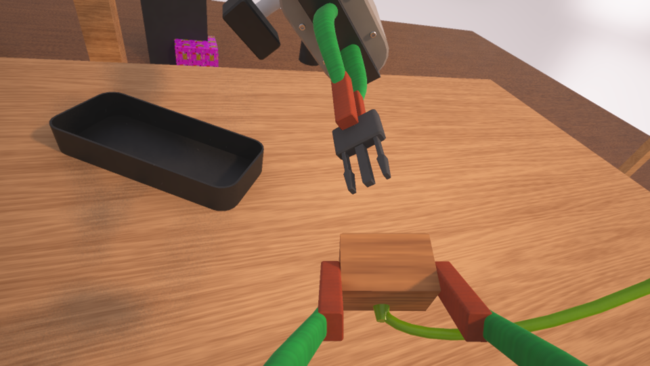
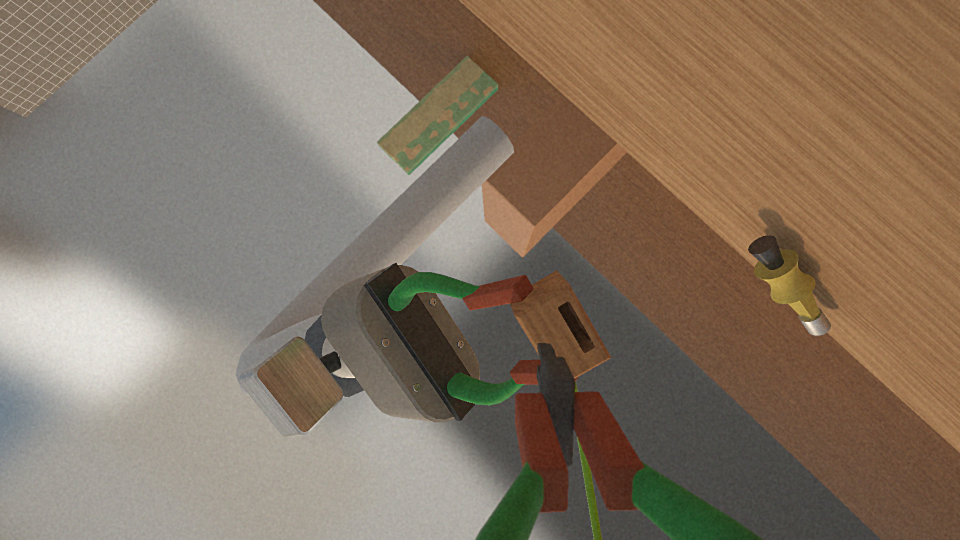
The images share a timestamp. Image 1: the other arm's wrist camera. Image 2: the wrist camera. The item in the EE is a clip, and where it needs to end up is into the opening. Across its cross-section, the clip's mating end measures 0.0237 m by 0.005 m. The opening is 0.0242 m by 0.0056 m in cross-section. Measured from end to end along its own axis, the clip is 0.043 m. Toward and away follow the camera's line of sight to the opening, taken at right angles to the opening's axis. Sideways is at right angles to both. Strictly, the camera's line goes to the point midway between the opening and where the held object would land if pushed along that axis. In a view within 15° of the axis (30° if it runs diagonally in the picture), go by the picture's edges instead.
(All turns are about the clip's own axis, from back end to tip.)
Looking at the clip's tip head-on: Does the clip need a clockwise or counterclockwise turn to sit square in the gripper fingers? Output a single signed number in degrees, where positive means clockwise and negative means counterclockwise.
+1
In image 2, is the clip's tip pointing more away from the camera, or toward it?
Away
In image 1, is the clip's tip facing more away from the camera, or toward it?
Toward
